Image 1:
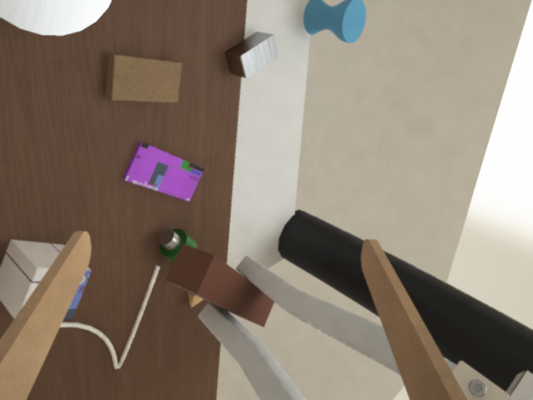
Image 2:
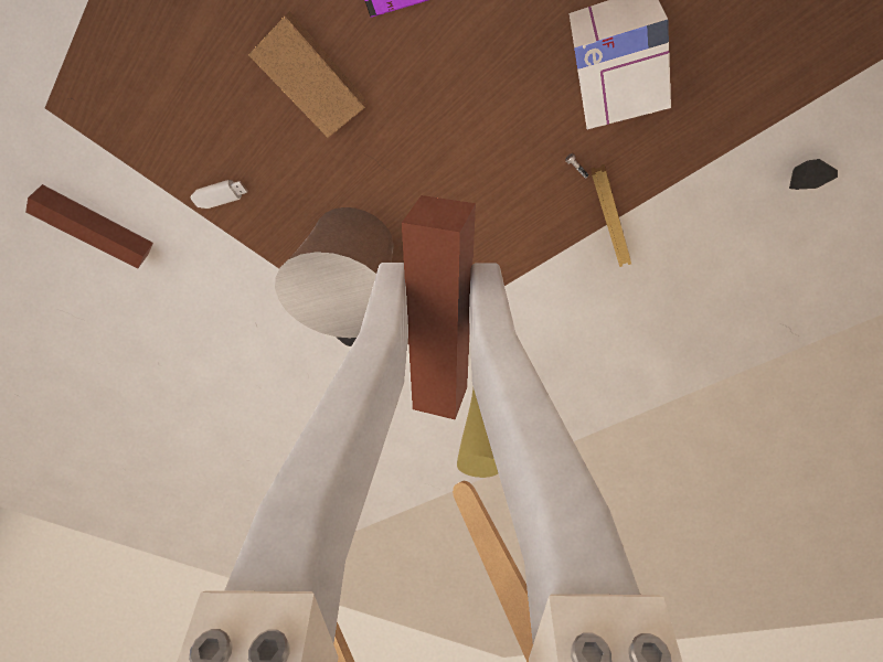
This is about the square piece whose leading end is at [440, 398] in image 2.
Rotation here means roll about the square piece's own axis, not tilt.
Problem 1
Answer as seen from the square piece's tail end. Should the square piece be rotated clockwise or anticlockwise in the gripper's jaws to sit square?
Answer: Anticlockwise
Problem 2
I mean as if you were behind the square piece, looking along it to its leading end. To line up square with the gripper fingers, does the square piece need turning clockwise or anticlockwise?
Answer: Anticlockwise
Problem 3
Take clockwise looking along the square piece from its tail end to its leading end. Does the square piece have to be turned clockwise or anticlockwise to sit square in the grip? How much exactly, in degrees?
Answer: 17° anticlockwise
